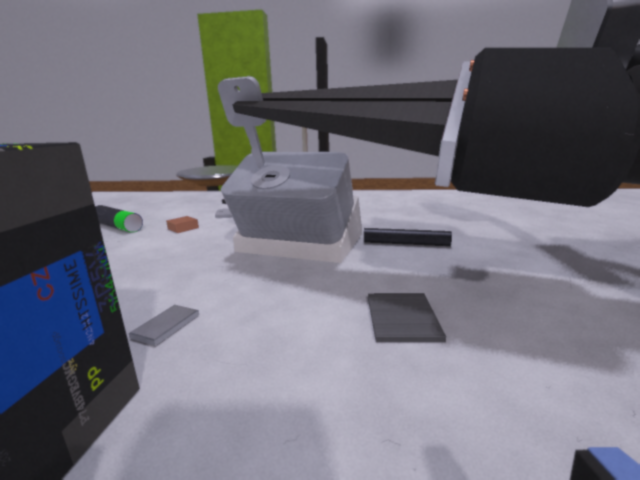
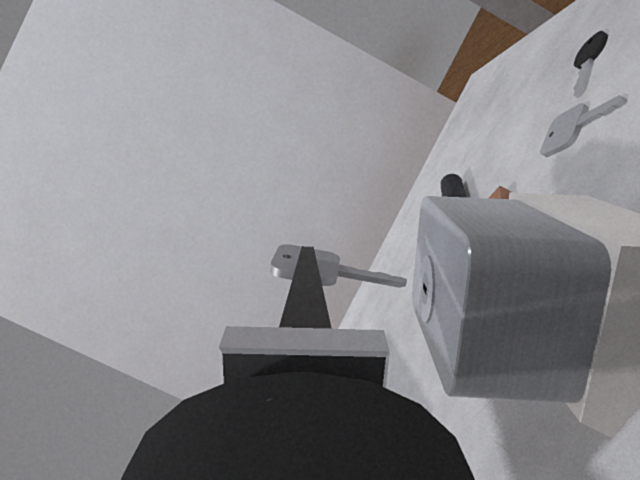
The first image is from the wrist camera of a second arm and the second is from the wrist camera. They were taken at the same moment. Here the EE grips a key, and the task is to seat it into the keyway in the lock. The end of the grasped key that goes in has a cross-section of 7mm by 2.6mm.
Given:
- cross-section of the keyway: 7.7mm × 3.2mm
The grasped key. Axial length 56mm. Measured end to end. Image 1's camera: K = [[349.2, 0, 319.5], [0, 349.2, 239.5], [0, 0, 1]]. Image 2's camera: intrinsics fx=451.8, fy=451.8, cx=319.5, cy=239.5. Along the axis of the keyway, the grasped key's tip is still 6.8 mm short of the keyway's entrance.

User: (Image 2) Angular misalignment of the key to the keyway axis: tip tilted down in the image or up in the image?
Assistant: down

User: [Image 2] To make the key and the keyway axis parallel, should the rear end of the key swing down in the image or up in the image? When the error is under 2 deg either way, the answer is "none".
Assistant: down

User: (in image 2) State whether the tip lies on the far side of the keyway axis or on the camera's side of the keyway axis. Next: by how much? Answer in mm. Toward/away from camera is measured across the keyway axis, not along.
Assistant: far side, 4.9 mm
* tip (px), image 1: (260, 167)
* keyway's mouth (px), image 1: (270, 176)
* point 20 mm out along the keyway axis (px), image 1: (262, 150)
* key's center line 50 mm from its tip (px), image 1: (238, 89)
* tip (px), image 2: (406, 282)
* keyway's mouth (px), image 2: (424, 288)
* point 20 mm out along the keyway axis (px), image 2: (375, 286)
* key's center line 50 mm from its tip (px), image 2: (288, 260)
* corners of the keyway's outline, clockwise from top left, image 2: (423, 281), (427, 288), (426, 295), (422, 288)
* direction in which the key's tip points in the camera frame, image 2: [0.98, 0.18, -0.03]
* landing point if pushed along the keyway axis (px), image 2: (422, 283)
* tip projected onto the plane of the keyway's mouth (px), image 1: (263, 175)
